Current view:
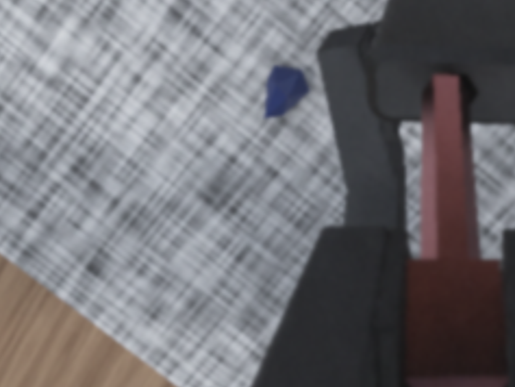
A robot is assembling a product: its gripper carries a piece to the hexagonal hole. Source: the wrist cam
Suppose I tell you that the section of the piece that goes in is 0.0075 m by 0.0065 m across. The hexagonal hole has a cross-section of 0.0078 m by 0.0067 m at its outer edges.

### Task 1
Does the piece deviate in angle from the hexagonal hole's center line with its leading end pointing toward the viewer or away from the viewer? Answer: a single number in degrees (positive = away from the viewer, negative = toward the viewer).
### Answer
-8
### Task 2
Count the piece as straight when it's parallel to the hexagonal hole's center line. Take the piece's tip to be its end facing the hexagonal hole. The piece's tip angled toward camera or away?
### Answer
toward
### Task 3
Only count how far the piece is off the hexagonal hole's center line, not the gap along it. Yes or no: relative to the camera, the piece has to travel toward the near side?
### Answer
No
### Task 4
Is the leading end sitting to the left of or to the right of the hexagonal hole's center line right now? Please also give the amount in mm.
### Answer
left, 1.6 mm
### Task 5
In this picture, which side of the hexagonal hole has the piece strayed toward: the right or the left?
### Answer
It has strayed toward the left.
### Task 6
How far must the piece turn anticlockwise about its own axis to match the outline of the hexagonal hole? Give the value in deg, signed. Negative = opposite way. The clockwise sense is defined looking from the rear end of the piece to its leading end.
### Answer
2
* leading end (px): x=445, y=92
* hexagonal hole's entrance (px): x=455, y=92
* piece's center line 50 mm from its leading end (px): x=454, y=361
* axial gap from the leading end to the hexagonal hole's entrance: 3.0 mm
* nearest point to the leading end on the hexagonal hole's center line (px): x=454, y=100
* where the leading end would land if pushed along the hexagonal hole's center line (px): x=446, y=83
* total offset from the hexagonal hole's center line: 2.0 mm
